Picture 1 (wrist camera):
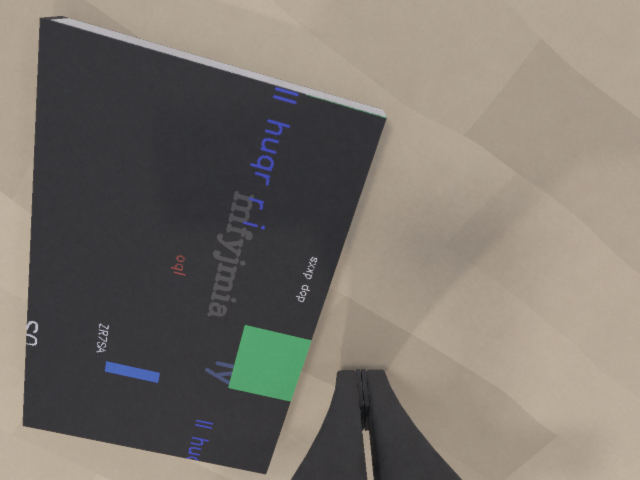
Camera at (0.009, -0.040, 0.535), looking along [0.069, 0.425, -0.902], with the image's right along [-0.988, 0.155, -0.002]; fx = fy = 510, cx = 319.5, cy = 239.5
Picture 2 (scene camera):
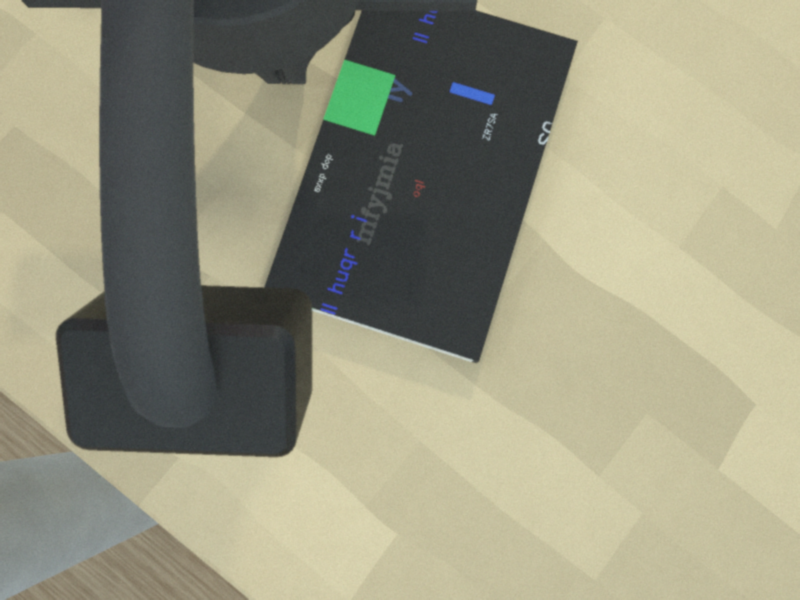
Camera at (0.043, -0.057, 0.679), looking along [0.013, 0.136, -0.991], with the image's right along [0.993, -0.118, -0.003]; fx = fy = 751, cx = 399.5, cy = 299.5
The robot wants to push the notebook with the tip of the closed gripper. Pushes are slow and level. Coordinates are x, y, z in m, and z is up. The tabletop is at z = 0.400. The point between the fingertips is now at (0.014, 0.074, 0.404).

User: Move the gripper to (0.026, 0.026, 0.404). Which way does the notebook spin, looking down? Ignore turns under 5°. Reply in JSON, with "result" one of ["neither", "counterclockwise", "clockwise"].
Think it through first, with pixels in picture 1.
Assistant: The push goes from (360, 381) to (297, 256).
In picture 1, it goes mostly up.
The center of mass is at (182, 285).
The push's line passes right of the center of mass.
Pushing up, right of the center of mass, turns it counterclockwise.
Answer: {"result": "counterclockwise"}

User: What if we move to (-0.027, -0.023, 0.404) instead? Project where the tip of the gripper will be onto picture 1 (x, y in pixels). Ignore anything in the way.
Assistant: (481, 47)

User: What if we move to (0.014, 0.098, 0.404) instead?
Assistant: (369, 435)
